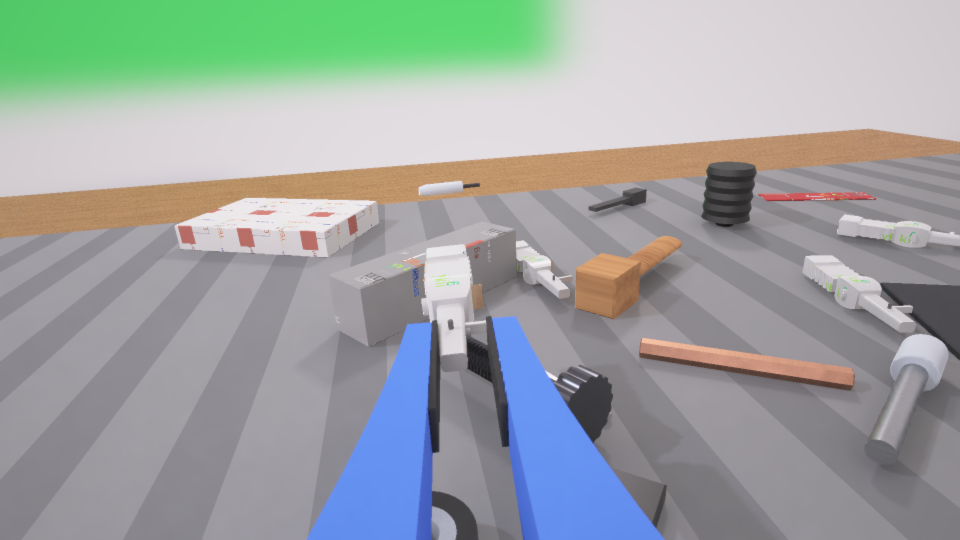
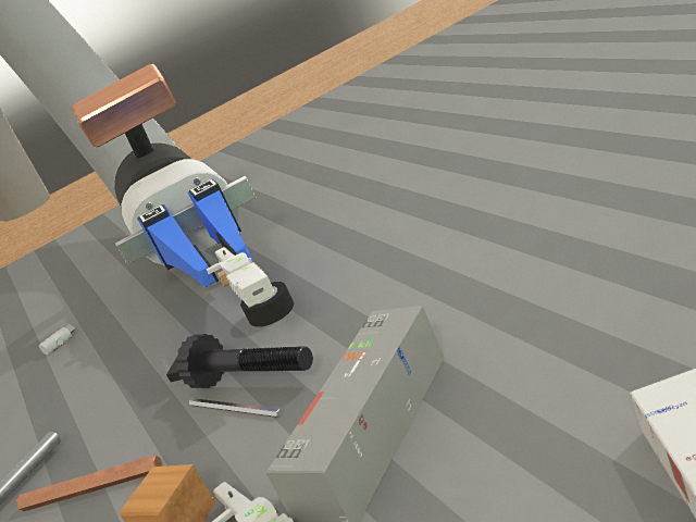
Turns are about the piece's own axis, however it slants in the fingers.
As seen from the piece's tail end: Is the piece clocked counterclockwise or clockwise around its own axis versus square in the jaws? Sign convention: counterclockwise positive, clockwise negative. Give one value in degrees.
2
